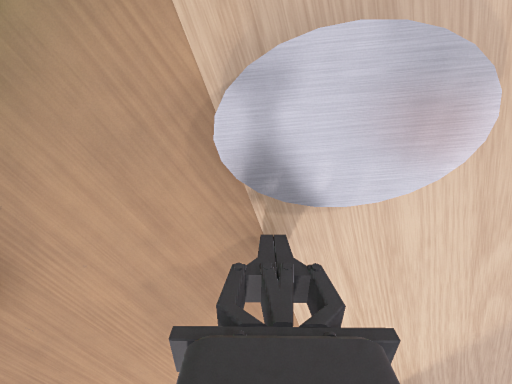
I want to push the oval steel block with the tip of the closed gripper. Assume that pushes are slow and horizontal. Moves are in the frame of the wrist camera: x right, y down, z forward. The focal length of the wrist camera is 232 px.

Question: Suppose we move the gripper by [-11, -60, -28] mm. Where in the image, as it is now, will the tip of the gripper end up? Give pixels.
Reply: [257, 149]

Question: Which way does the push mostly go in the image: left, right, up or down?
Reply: up

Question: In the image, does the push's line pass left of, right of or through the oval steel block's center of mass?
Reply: Left of it

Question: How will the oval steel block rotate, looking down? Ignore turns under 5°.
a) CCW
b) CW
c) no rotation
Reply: b

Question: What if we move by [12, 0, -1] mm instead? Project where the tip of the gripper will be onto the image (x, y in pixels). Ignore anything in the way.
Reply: [290, 247]
